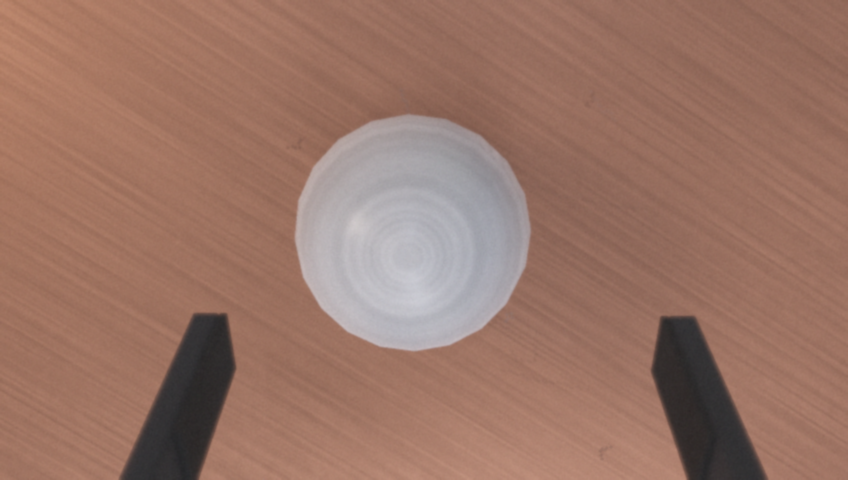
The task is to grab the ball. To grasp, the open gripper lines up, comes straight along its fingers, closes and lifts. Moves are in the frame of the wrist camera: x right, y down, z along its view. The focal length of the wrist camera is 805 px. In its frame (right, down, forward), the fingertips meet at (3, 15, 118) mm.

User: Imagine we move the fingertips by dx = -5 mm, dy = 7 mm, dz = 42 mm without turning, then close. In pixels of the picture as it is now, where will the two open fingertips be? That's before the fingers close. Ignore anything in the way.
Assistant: (259, 348) and (570, 350)

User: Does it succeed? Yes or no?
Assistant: No

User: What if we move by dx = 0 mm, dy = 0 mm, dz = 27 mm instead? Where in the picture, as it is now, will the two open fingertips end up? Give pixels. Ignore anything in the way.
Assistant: (268, 321) and (611, 324)

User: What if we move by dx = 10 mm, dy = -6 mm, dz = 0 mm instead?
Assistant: (299, 297) and (723, 300)

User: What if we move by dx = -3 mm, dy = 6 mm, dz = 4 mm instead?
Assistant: (221, 379) and (629, 382)

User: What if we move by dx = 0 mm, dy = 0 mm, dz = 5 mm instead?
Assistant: (240, 336) and (645, 339)
